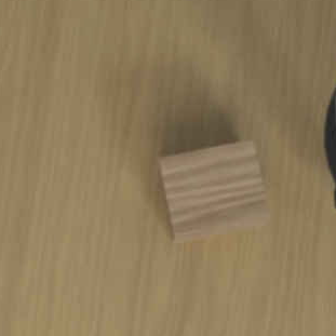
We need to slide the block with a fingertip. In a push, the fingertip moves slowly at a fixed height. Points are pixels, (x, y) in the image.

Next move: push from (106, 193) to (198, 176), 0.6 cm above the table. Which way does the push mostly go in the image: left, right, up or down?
right

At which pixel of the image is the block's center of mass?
(212, 192)

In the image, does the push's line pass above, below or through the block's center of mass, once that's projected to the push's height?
Above it

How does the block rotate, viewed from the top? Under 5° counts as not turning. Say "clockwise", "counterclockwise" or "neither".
clockwise
